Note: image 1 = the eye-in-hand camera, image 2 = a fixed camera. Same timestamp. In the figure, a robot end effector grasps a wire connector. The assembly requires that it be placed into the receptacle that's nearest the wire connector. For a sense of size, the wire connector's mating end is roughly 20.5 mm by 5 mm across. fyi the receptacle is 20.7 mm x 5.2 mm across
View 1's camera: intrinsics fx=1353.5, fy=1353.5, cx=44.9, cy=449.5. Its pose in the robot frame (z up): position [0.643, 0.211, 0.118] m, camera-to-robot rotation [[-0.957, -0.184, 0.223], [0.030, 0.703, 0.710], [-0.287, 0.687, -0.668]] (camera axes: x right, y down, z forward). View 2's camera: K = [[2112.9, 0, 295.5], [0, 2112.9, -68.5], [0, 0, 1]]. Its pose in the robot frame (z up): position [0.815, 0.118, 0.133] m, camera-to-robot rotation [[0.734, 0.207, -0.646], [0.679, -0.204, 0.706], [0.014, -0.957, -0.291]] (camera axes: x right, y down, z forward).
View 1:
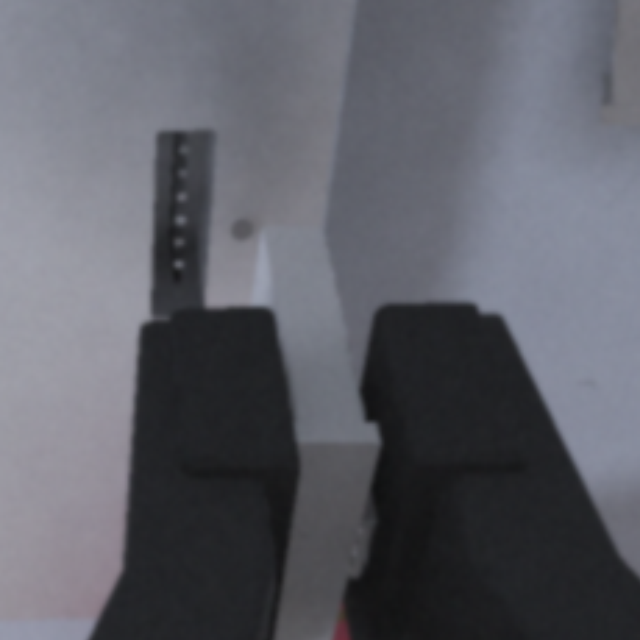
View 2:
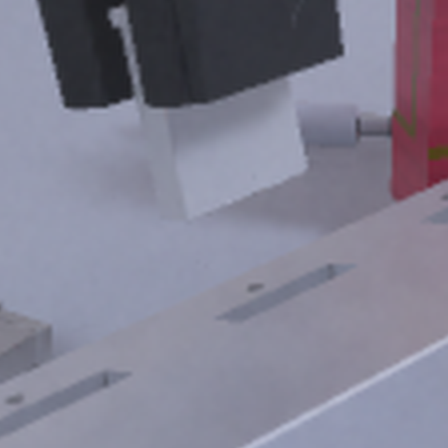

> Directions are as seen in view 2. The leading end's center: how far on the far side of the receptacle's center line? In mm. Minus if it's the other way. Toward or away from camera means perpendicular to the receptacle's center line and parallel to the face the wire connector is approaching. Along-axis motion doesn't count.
6.8
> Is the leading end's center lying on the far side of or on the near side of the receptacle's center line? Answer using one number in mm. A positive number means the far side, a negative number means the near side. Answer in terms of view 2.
6.8
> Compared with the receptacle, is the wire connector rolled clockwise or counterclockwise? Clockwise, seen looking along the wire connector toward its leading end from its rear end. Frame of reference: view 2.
Clockwise
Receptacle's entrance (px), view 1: [181, 230]
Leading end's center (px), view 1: [277, 323]
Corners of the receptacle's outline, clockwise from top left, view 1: [155, 130], [217, 129], [204, 318], [149, 318]
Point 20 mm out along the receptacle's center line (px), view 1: [196, 379]
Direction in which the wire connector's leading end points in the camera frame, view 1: [0.02, -0.70, 0.71]
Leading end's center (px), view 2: [236, 195]
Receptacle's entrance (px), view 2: [287, 291]
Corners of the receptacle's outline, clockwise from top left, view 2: [210, 319], [329, 263], [360, 265], [241, 322]
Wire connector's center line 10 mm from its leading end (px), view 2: [219, 115]
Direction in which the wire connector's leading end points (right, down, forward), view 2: [0.20, 0.97, 0.12]
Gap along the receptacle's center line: 11.1 mm
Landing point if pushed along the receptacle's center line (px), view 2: [254, 283]
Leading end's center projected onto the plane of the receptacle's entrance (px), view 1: [263, 245]
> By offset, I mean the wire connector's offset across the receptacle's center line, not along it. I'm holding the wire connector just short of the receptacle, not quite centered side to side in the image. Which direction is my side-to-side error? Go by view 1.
Rightward.
